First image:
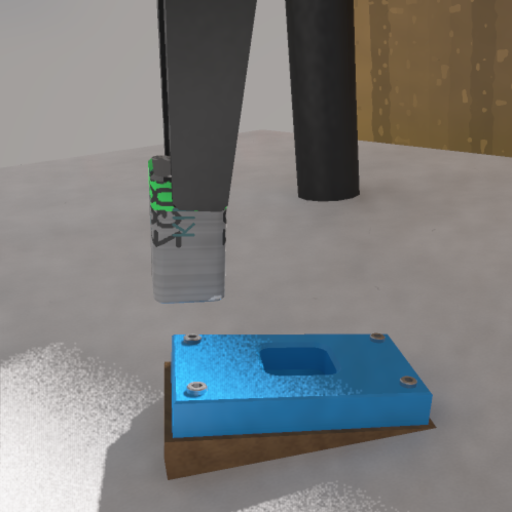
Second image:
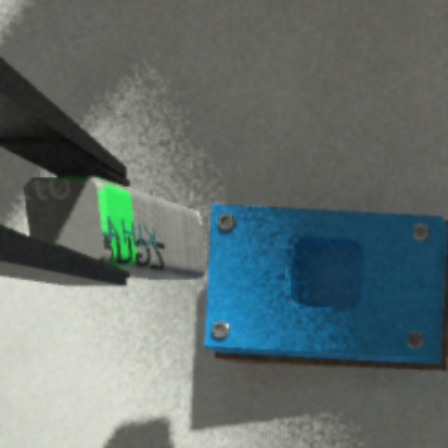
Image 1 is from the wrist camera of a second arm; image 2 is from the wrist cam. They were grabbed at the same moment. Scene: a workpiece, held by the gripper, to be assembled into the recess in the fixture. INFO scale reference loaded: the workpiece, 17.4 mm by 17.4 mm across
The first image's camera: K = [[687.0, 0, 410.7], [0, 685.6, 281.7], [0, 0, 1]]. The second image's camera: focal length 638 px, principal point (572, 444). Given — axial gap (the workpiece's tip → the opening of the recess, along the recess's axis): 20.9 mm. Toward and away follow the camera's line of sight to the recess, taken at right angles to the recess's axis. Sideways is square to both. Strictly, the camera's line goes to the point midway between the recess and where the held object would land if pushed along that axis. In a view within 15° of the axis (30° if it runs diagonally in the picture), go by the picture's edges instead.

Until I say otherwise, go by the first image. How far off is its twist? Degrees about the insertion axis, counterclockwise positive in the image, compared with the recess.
+3

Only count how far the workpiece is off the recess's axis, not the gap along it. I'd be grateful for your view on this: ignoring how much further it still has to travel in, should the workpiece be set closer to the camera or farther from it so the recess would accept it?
farther

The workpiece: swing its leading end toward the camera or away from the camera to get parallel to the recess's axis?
Toward

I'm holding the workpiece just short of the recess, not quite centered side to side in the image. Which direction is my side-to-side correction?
Rightward.

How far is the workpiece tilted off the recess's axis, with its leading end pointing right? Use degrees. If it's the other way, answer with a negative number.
1
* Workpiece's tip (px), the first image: (188, 288)
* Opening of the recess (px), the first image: (298, 358)
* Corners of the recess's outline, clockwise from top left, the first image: (258, 344), (325, 343), (340, 372), (267, 374)
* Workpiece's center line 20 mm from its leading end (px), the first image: (187, 217)
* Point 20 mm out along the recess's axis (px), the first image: (303, 292)
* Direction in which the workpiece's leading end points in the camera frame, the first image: [-0.14, 0.89, 0.44]
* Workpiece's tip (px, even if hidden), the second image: (173, 245)
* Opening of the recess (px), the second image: (324, 271)
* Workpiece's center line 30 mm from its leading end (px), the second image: (78, 223)
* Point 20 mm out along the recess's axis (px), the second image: (294, 251)
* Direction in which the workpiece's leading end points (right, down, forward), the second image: [0.05, -0.15, 0.99]
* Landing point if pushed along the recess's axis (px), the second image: (217, 267)
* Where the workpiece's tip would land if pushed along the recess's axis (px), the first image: (185, 360)

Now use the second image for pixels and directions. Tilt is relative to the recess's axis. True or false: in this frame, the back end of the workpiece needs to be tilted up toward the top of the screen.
True

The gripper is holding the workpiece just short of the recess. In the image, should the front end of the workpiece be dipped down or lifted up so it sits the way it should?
down
